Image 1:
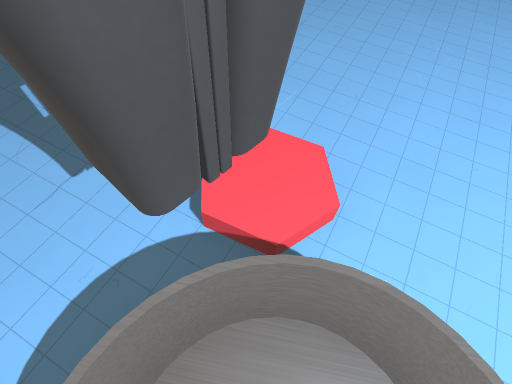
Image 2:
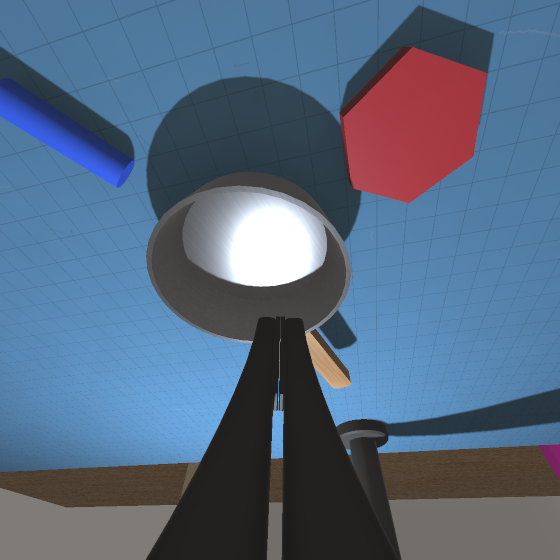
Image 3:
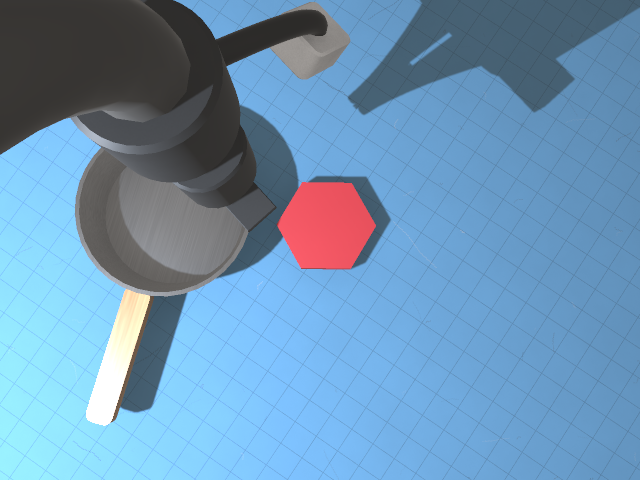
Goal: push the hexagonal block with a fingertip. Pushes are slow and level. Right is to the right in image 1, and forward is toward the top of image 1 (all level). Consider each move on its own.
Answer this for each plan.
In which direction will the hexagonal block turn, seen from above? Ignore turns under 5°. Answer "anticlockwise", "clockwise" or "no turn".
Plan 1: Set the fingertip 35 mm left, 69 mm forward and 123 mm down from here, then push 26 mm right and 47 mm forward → clockwise
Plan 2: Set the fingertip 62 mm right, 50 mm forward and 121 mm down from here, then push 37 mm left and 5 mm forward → clockwise
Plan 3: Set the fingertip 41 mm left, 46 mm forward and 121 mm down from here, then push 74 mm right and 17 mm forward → anticlockwise
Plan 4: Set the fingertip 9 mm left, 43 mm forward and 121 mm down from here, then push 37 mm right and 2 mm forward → anticlockwise
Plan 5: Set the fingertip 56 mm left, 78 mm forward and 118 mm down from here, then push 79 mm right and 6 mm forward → no turn
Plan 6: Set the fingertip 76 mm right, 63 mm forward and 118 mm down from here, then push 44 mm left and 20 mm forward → no turn
